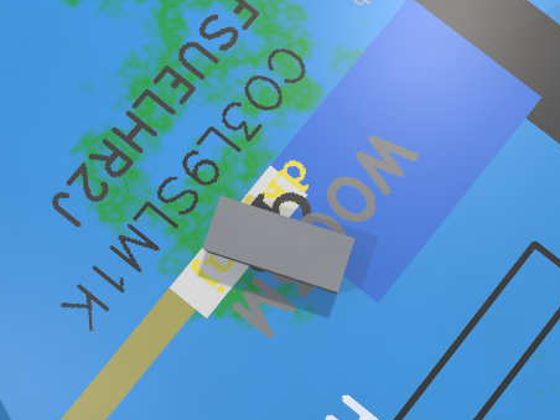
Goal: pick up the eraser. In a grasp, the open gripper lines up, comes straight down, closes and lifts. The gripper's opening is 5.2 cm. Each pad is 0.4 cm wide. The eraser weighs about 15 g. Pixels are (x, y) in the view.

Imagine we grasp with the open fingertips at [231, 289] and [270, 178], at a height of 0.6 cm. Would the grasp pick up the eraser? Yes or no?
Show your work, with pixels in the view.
Way in: clear.
The fingers overlap it by 0.7 cm from their tips.
Width at the pads: 2.3 cm
Once gripped, the pads press on it head-on.
Weight: about 15 g
Center of mass: [280, 245], 1.4 cm horizontally from the middle of where it's gripped
The pads can hold that.
Answer: Yes
